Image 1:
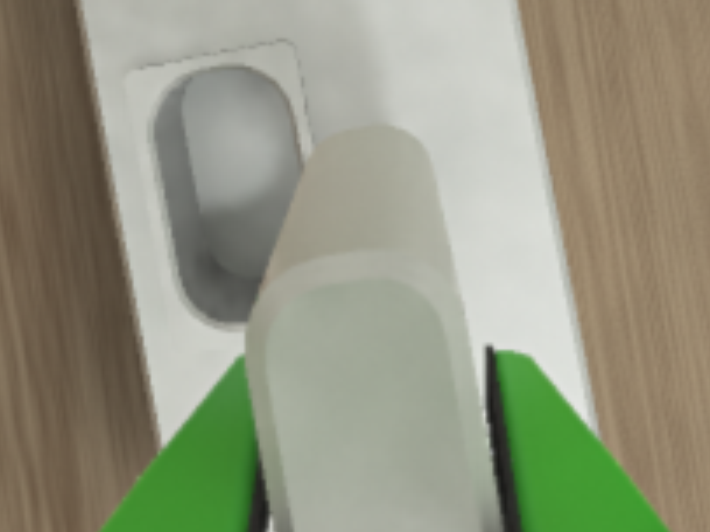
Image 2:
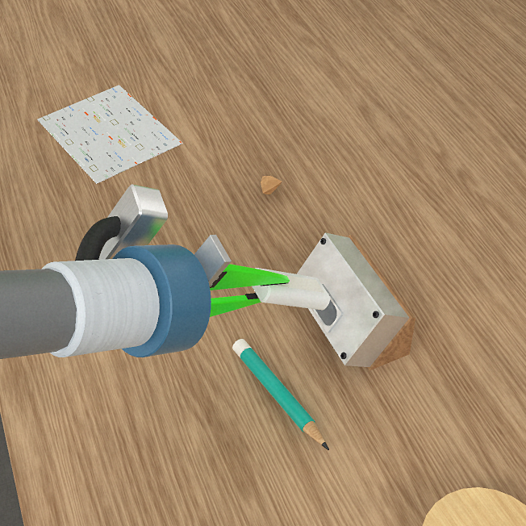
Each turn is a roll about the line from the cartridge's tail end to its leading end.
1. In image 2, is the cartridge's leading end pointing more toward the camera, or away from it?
Away

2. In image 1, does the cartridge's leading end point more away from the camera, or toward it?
Away

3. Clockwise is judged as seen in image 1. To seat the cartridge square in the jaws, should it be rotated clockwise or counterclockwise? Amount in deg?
10° clockwise

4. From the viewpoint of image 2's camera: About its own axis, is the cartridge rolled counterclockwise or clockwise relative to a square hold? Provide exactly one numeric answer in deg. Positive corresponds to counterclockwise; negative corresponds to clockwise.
+10
